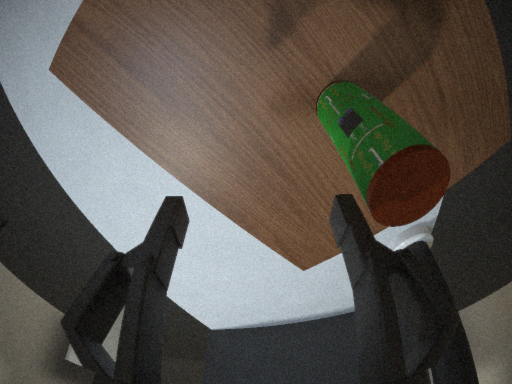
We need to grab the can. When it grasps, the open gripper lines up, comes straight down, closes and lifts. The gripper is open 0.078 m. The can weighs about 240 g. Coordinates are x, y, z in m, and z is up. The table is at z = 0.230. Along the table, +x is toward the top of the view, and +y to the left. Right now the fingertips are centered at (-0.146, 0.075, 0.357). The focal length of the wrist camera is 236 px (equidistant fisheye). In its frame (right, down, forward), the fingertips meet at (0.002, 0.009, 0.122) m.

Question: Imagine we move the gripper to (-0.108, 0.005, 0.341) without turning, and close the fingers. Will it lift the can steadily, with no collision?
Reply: No

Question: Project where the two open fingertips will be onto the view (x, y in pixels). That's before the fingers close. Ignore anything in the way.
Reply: (322, 130) and (439, 140)

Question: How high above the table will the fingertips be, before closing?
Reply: 0.111 m

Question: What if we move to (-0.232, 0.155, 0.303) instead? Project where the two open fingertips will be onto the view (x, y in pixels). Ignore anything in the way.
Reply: (140, 232) and (214, 235)

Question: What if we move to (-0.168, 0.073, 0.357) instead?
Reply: (197, 235) and (327, 234)
